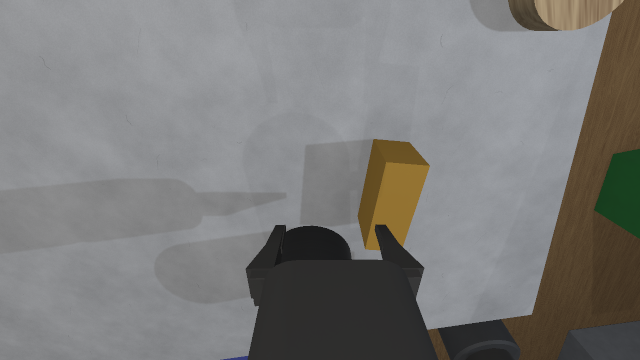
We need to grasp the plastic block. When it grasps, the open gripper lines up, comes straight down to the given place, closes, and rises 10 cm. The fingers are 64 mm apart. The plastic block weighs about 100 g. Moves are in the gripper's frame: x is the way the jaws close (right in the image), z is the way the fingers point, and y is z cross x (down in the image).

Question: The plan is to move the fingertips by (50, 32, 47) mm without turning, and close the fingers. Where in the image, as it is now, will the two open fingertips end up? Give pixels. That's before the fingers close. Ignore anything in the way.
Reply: (346, 221) and (415, 221)

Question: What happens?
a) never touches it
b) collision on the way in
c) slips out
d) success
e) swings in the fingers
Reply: d

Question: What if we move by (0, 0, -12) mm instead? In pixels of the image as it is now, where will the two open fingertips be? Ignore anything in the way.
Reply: (284, 238) and (378, 238)

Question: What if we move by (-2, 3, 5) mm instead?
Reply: (284, 225) and (371, 225)

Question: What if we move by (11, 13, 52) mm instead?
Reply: (304, 202) and (373, 201)

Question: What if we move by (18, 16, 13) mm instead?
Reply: (311, 233) and (392, 233)

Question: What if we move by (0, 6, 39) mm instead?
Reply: (290, 203) and (365, 202)

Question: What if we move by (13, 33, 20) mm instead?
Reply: (306, 242) and (381, 242)

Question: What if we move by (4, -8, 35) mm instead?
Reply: (294, 192) and (372, 192)
